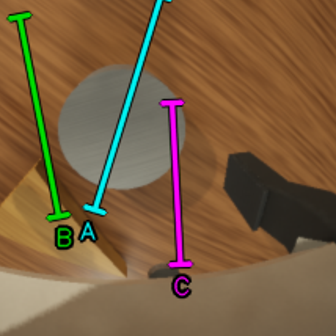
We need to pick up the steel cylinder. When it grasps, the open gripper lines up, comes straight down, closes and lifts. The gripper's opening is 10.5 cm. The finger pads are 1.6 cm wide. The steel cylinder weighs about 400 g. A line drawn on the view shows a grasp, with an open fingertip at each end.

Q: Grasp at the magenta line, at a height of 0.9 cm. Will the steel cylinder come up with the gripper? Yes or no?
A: No
